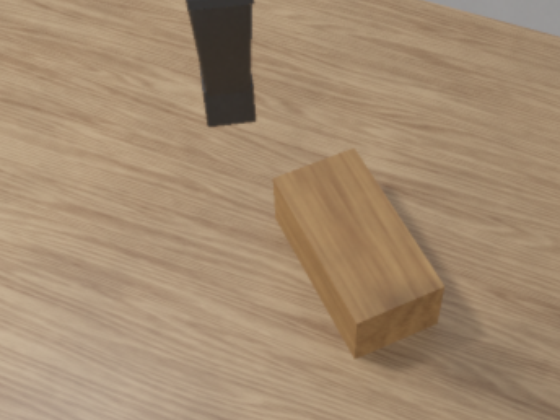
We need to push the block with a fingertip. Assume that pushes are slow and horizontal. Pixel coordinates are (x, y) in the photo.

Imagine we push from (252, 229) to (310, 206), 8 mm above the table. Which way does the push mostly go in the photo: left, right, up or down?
right

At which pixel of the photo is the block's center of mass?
(354, 250)

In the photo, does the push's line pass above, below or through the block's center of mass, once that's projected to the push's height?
Above it

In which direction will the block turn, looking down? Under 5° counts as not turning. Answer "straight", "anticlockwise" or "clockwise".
clockwise
